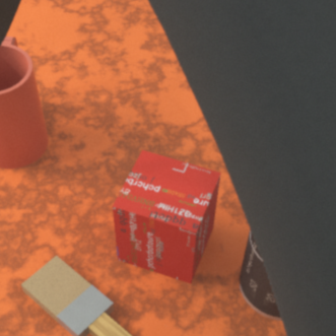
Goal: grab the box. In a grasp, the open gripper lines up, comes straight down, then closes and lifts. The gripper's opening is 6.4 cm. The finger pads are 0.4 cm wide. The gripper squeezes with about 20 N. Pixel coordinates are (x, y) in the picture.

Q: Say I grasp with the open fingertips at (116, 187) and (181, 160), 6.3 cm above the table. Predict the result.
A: It slips out as the fingers close.
